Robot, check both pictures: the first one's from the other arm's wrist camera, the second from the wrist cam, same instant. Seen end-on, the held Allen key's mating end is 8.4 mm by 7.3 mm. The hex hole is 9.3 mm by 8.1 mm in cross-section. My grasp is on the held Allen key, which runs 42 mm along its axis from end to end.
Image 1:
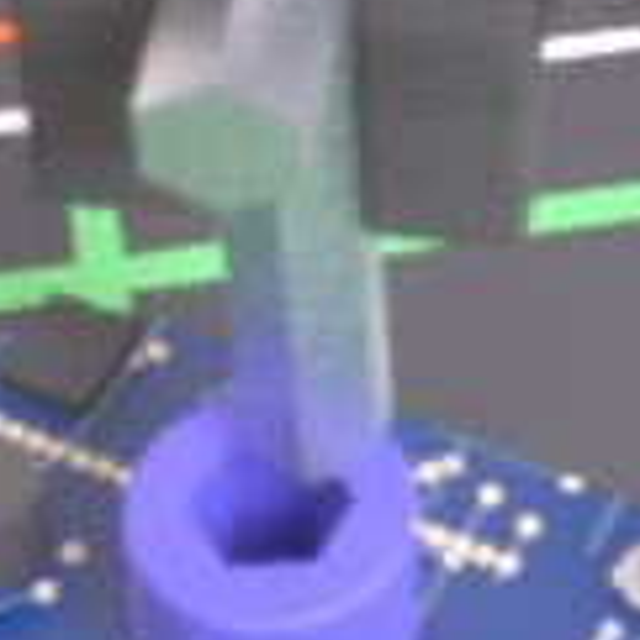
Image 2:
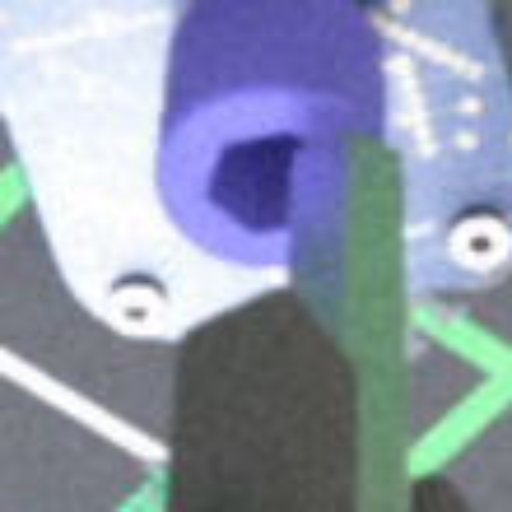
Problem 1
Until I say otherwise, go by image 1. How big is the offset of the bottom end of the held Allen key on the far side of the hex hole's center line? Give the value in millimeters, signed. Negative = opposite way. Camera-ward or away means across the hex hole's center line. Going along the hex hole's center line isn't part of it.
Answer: 4.5
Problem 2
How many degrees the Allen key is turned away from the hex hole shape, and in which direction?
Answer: 18° counterclockwise
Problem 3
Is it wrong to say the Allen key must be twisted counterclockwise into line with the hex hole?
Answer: Yes
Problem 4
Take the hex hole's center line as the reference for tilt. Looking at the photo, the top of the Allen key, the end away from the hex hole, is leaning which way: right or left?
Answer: left
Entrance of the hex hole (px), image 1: [270, 503]
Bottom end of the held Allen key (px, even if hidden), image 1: [319, 429]
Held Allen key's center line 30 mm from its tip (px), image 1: [283, 55]
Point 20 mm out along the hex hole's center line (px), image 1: [254, 266]
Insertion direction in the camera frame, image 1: [-0.05, 0.69, 0.72]
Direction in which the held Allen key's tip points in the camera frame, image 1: [-0.02, 0.69, 0.72]
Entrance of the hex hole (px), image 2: [270, 183]
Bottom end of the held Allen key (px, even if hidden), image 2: [349, 172]
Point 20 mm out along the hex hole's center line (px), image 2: [260, 450]
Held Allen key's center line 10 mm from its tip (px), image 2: [346, 293]
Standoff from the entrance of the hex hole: 0.3 mm
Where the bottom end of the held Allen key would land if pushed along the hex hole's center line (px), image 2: [349, 169]
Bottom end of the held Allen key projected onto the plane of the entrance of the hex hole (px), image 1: [319, 432]
